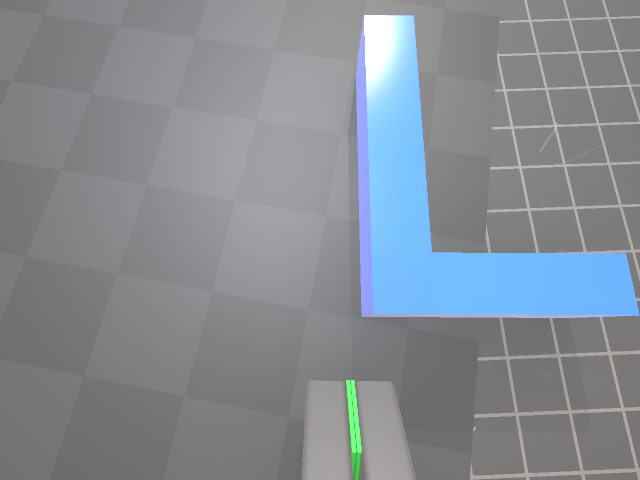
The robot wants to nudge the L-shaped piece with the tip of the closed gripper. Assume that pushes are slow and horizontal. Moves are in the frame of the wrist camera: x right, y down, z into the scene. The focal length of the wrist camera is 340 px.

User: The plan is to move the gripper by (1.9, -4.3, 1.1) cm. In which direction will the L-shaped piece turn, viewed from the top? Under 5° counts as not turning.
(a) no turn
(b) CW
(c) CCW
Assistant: a

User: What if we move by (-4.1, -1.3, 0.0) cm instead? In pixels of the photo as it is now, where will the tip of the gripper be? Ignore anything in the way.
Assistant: (230, 362)

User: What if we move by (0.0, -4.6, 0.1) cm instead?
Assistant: (348, 267)

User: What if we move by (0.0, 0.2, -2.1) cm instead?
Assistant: (355, 441)

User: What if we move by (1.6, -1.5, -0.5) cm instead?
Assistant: (397, 363)

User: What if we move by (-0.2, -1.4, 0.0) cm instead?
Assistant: (344, 359)
